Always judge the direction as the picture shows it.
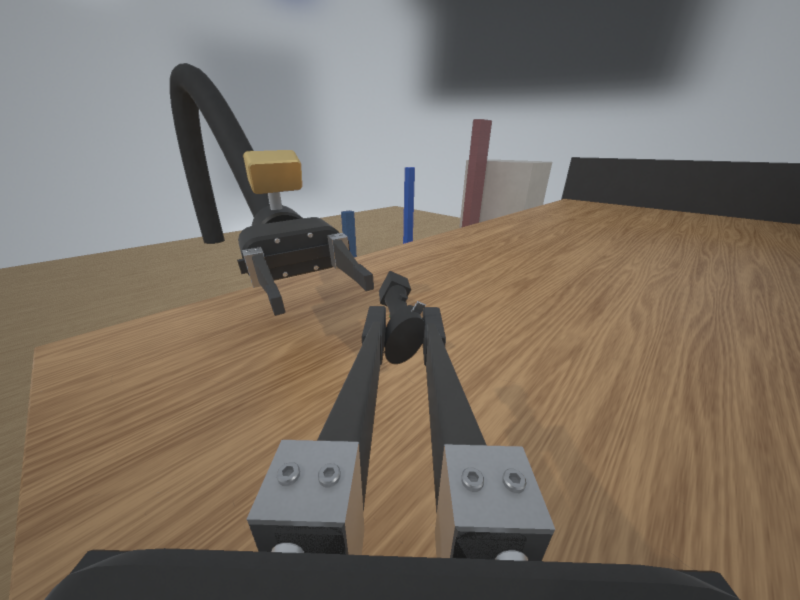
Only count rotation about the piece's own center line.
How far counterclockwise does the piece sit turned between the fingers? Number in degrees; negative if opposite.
-26
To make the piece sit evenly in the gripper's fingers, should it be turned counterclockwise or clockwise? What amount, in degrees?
26° counterclockwise
